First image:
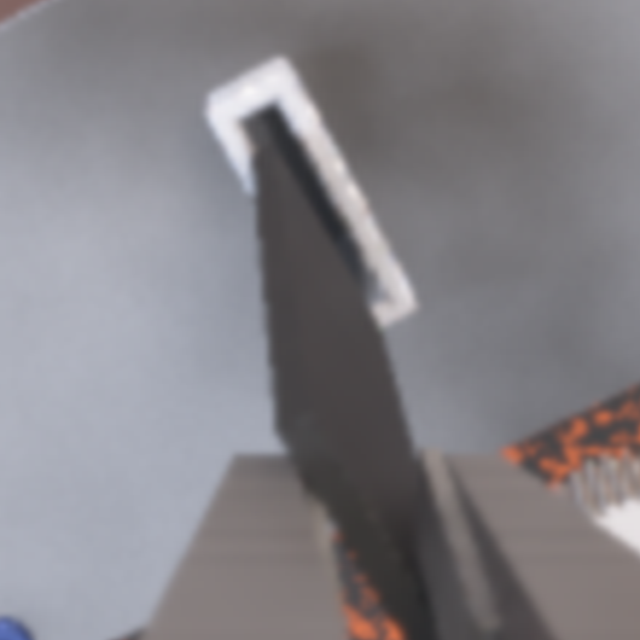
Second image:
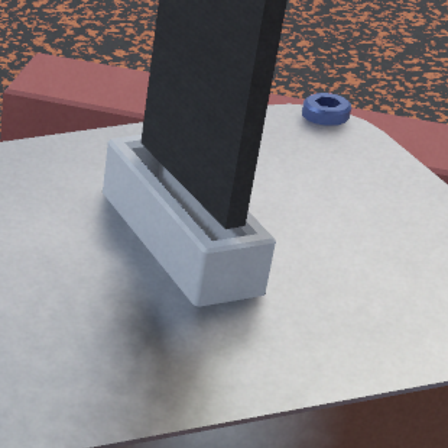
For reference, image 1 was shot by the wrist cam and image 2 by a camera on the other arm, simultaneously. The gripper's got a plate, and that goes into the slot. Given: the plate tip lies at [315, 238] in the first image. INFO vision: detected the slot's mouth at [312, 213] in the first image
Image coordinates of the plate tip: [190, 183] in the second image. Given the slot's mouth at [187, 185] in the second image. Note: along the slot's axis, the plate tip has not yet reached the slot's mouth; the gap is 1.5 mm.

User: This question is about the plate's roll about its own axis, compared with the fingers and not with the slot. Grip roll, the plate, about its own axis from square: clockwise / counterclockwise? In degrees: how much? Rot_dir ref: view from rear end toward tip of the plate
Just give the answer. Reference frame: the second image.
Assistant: Counterclockwise, 30.8°
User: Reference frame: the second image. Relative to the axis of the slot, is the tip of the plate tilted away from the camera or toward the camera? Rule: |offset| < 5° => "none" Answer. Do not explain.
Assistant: none
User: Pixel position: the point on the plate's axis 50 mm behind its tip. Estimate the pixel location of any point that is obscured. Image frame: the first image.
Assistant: [352, 423]
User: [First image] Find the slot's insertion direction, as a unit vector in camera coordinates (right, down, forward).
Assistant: [0.04, -0.21, 0.98]
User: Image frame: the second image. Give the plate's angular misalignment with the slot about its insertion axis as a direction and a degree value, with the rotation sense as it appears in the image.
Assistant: anticlockwise 2.0 deg
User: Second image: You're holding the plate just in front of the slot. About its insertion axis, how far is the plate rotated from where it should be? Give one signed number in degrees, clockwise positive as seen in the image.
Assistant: -2.0°
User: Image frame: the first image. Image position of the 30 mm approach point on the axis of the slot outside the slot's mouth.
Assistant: [331, 305]
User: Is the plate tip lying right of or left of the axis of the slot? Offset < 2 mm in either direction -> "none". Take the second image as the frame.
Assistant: none
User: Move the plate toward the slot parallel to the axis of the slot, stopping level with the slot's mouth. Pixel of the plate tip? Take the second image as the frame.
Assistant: [188, 194]
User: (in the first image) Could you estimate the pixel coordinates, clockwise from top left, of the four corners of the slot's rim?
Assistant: [237, 122], [277, 101], [387, 302], [347, 322]
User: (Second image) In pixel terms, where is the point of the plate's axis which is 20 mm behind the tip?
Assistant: [215, 21]
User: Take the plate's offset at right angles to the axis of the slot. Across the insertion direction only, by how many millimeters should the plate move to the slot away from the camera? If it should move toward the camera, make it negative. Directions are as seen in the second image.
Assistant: +2.2 mm
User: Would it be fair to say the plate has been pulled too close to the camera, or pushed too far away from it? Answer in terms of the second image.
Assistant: pulled
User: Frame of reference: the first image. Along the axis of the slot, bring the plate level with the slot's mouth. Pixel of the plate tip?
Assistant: [314, 234]
